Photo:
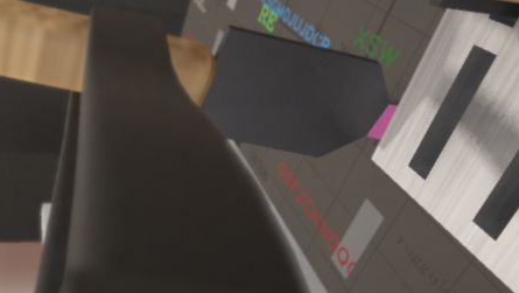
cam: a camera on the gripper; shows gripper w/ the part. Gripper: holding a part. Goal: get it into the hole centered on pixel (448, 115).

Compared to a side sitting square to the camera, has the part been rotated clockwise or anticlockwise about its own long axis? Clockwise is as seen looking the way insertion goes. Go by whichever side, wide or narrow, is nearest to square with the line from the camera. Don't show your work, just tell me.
clockwise
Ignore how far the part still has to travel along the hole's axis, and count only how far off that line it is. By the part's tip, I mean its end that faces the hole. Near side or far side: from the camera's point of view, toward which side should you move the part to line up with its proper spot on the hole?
Near side
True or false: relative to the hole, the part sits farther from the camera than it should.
True
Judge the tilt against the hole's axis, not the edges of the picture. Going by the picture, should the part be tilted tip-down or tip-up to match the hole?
tip-up
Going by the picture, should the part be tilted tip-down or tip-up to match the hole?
tip-up
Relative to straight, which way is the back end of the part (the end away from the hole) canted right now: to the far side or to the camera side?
Far side
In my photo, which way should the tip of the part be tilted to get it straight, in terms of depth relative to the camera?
Away from the camera
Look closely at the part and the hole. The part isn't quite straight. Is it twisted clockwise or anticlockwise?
clockwise
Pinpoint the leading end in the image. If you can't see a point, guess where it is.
(376, 118)
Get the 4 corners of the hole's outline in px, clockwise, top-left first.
(473, 44), (497, 55), (425, 180), (407, 165)
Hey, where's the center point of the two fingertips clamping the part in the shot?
(115, 53)
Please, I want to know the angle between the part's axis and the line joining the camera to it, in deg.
52
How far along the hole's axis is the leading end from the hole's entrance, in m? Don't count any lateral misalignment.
0.0077 m
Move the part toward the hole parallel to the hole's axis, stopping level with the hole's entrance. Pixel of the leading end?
(404, 120)
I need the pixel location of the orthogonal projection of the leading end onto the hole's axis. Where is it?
(419, 113)
